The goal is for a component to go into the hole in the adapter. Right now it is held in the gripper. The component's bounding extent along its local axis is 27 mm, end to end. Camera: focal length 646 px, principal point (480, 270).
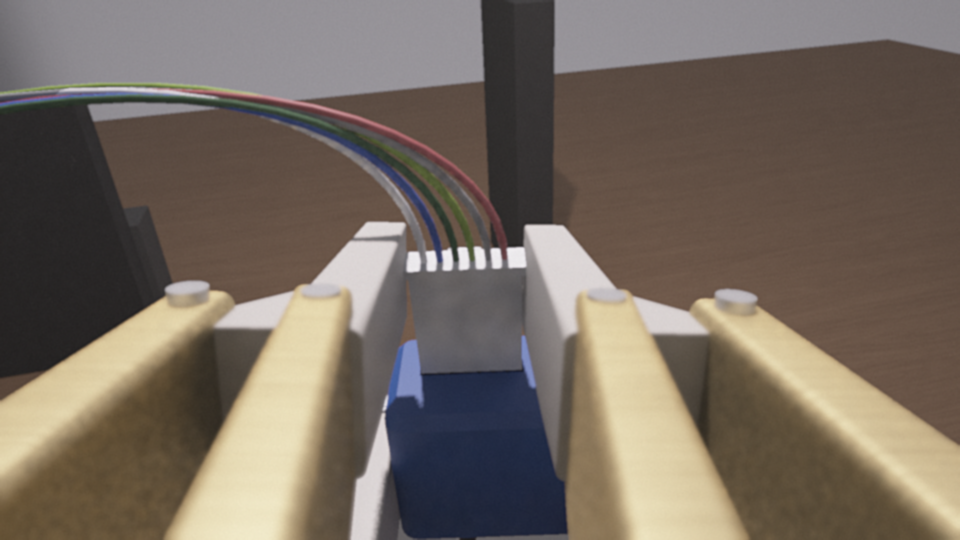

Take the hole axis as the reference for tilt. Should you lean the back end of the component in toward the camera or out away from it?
away
